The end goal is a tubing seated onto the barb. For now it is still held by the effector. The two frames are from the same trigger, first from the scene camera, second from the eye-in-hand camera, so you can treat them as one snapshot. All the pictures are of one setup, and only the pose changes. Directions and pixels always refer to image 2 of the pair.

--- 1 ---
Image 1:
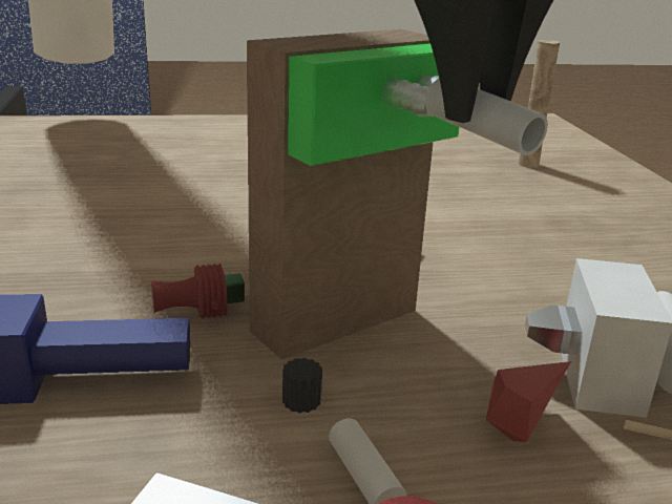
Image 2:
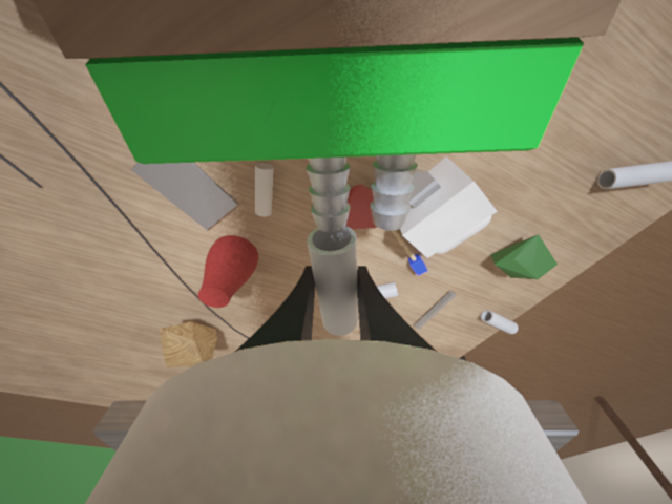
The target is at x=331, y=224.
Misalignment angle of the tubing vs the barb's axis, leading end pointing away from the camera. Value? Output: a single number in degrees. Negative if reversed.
-5
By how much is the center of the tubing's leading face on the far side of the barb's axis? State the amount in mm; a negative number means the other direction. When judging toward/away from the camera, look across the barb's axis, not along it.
-4.1

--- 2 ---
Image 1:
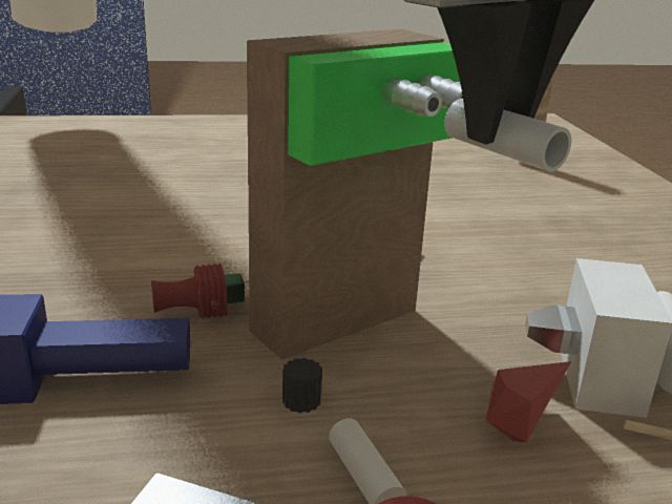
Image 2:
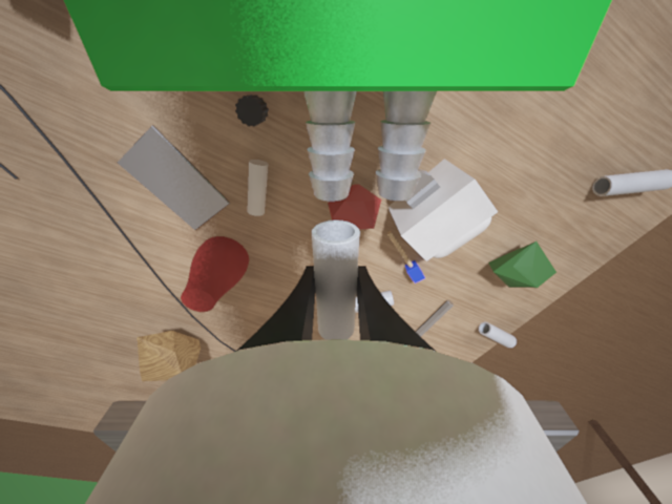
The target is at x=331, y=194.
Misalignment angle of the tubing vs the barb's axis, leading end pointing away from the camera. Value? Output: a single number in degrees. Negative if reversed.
0
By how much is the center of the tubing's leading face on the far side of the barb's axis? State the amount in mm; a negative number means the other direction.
2.6
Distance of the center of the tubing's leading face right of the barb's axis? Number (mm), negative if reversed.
1.3

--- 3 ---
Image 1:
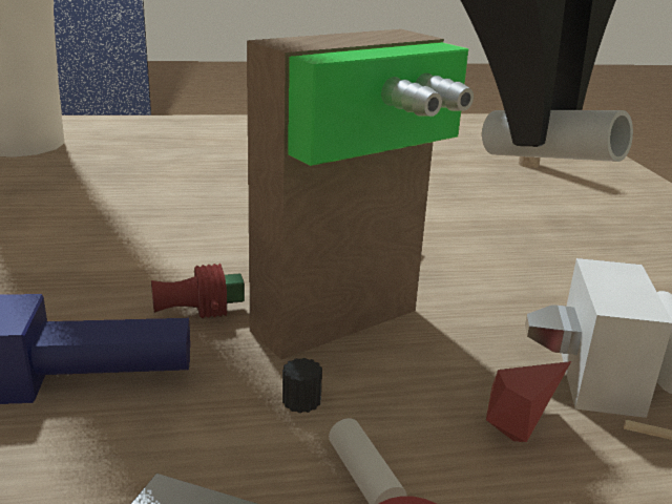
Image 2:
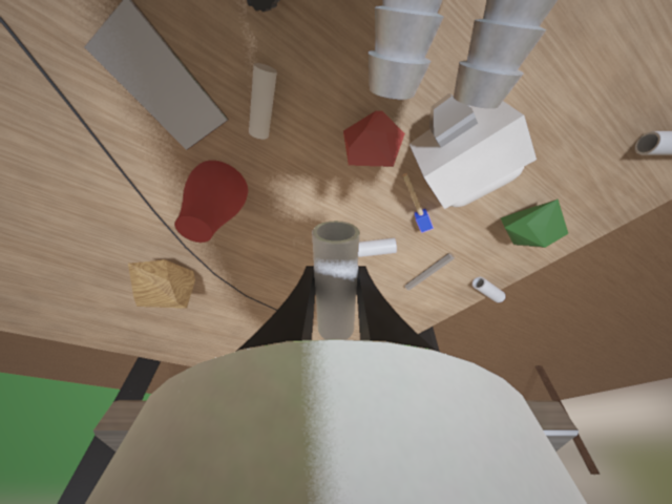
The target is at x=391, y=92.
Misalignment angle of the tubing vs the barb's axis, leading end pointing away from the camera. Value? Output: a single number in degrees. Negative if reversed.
12
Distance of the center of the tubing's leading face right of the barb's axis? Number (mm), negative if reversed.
-8.3
